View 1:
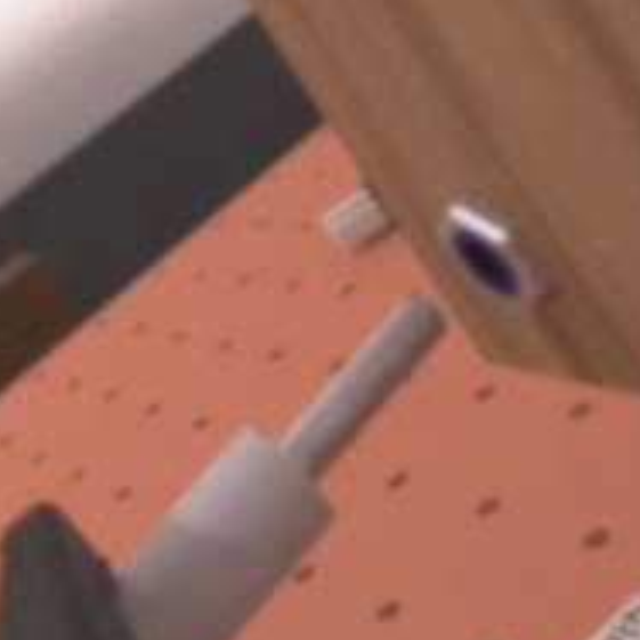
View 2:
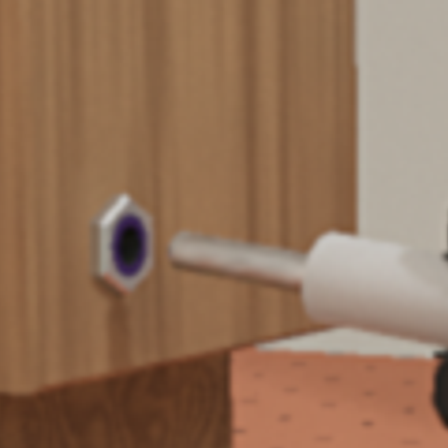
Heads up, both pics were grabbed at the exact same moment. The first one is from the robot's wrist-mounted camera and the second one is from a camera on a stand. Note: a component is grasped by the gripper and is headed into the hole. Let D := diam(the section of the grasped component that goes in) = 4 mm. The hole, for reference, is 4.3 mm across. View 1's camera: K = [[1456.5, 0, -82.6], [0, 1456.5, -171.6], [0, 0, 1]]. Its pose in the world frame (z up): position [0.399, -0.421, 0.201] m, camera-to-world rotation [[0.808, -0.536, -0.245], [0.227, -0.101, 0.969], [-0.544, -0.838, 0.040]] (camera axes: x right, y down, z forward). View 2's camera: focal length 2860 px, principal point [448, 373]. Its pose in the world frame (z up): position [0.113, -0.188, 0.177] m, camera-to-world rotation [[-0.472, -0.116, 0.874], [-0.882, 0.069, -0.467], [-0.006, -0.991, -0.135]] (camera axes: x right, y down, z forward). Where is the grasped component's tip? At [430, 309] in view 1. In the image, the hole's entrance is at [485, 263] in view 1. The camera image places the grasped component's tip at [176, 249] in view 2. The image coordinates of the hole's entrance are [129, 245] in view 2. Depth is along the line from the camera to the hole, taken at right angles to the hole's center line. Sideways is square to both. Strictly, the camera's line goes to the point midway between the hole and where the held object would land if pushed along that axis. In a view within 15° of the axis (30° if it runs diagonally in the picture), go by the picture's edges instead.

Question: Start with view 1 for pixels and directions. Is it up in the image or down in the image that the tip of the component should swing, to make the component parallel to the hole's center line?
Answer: Down
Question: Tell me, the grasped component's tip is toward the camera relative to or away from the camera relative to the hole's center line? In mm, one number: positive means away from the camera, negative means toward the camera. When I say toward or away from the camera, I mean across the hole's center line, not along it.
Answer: 0.6
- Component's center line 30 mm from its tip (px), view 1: [183, 594]
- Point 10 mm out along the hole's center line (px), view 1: [401, 338]
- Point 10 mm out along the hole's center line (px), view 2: [210, 249]
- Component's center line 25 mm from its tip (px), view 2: [387, 289]
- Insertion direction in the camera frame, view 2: [-0.88, -0.06, 0.47]
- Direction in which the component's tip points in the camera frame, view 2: [-0.87, -0.18, 0.46]
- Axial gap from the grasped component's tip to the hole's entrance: 6.1 mm
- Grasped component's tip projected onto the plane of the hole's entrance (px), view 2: [126, 247]
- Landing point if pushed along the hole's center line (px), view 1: [481, 263]
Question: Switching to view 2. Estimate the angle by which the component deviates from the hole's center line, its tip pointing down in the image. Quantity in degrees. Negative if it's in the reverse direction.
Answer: -7
